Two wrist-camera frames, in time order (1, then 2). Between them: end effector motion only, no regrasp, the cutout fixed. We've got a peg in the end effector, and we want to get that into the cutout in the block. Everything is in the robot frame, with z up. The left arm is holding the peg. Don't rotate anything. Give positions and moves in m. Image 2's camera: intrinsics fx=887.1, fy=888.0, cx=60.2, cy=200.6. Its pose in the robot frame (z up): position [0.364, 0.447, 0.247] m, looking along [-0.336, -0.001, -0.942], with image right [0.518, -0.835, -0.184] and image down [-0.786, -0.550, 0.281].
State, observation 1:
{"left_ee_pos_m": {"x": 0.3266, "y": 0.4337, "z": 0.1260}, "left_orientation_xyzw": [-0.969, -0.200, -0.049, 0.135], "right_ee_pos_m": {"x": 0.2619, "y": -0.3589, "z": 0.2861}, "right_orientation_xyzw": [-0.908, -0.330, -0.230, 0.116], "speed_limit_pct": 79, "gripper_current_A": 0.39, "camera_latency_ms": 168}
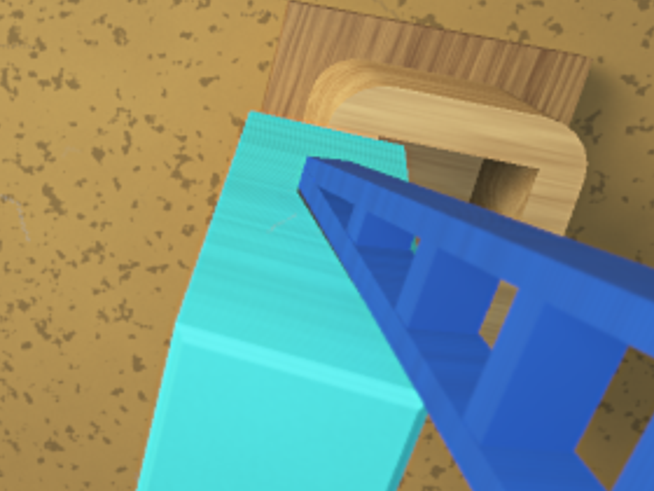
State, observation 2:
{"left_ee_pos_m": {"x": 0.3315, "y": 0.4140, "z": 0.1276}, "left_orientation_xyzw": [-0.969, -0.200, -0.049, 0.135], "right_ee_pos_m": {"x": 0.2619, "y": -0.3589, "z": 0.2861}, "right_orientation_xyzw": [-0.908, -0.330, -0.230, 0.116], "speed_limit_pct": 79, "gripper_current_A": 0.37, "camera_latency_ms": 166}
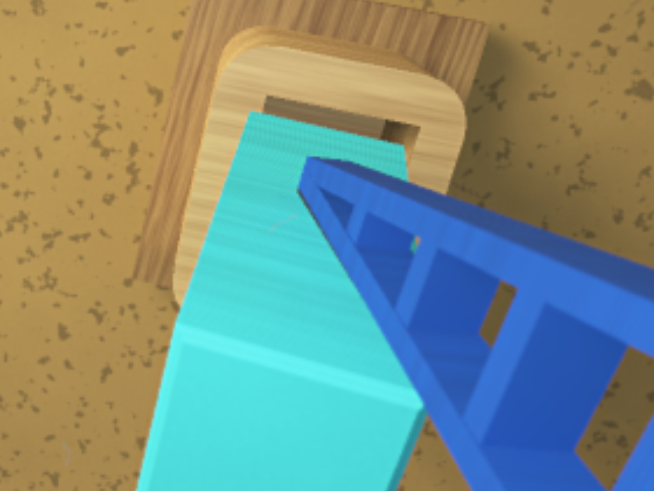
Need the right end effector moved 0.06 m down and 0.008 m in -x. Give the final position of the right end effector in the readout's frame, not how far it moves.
{"x": 0.2539, "y": -0.3589, "z": 0.2261}
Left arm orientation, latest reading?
[-0.969, -0.200, -0.049, 0.135]
